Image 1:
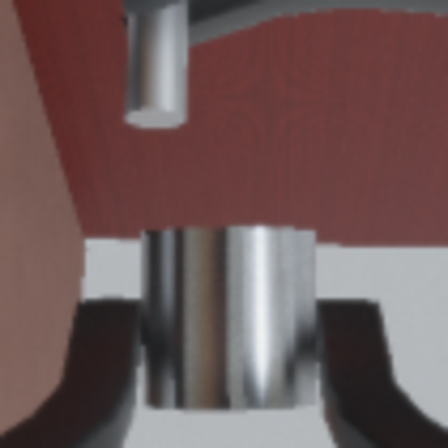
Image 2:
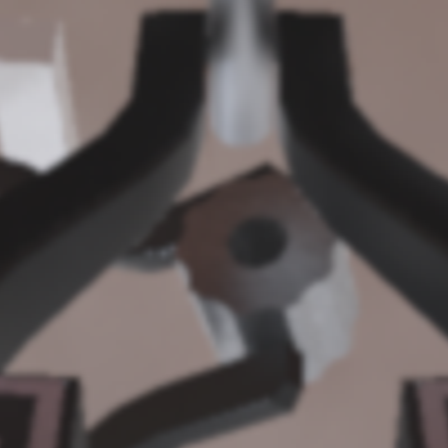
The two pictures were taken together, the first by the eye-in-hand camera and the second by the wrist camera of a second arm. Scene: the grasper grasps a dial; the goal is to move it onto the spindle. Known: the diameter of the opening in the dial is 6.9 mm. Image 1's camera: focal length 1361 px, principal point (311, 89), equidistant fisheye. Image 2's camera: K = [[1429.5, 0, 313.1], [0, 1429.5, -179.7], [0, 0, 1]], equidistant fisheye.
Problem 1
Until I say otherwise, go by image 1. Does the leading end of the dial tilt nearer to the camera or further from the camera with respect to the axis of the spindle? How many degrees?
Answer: 10° nearer
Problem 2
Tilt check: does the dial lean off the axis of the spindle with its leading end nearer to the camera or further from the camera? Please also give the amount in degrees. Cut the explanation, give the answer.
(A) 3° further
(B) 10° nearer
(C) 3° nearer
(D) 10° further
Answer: B
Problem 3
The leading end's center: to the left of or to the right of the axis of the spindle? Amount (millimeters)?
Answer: 7.8 mm right
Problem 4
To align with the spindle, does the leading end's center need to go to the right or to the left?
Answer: left
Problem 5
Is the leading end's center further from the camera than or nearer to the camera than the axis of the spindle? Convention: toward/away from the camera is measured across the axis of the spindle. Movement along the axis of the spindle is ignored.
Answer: further
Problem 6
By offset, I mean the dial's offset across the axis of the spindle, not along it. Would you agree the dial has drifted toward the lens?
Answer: No
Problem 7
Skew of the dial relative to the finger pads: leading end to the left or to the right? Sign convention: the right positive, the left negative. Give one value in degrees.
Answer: -1
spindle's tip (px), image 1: (155, 118)
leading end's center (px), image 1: (227, 233)
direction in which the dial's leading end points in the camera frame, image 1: [-0.02, -0.99, 0.17]
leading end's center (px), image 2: (257, 241)
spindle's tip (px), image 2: (241, 121)
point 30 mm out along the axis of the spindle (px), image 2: (241, 262)
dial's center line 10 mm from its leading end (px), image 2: (271, 286)
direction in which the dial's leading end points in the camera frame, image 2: [-0.13, -0.74, -0.66]
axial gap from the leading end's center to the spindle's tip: 12.2 mm
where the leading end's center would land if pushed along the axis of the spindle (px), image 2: (258, 181)
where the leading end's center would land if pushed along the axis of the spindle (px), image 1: (227, 124)
